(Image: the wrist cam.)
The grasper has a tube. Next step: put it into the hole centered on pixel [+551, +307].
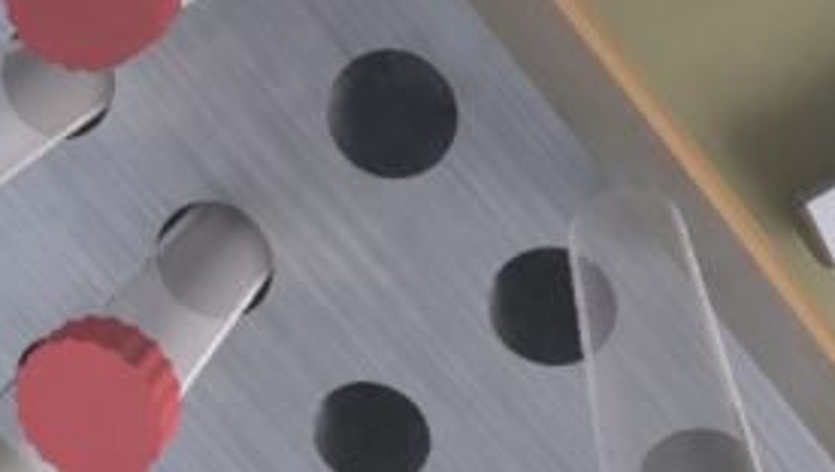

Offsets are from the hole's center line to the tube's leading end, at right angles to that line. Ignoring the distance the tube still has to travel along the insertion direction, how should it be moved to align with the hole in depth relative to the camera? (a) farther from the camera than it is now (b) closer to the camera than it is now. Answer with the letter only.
a
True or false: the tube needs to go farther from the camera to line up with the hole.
True
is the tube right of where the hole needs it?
yes
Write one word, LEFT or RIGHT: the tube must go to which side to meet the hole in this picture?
LEFT
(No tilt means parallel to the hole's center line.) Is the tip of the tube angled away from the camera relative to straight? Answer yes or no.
no
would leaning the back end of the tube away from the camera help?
no
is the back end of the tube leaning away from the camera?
yes
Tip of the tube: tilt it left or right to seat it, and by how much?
Right by 10°
